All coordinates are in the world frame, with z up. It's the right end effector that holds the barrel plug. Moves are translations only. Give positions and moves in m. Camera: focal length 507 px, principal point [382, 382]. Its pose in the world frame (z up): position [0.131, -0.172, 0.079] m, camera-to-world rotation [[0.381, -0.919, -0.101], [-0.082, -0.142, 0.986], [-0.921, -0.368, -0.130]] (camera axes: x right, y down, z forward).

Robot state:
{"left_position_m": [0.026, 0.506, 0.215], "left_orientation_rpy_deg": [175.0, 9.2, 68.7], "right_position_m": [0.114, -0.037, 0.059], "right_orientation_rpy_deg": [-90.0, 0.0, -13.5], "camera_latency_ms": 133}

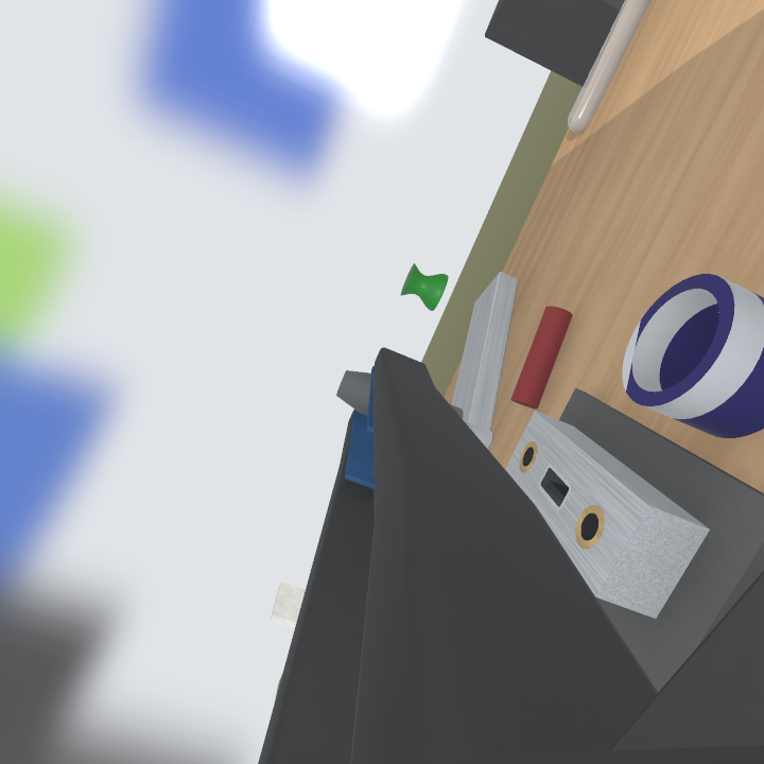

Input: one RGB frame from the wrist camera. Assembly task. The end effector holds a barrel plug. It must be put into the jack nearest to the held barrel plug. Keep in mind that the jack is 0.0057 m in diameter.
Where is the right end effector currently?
[0.114, -0.037, 0.059]
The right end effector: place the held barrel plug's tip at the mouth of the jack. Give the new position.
[0.114, -0.037, 0.047]
